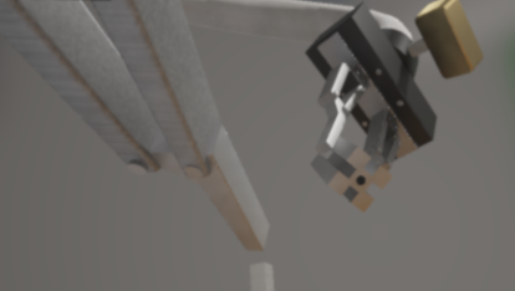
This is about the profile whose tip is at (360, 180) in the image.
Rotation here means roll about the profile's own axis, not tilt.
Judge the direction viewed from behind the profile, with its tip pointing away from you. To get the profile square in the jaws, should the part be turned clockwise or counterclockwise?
Counterclockwise
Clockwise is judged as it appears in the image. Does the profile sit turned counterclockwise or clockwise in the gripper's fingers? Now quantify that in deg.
Counterclockwise, 11.5°
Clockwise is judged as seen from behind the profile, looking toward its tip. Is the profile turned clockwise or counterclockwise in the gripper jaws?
Clockwise
